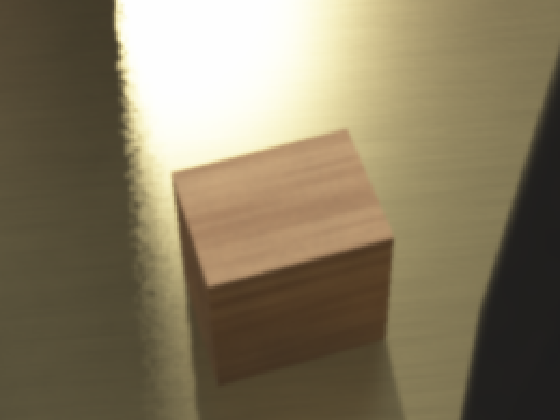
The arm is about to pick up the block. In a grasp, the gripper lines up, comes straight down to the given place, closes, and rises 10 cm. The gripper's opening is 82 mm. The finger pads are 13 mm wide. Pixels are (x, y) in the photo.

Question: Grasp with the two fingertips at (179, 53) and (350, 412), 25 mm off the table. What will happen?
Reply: It's held firmly, and lifts cleanly.
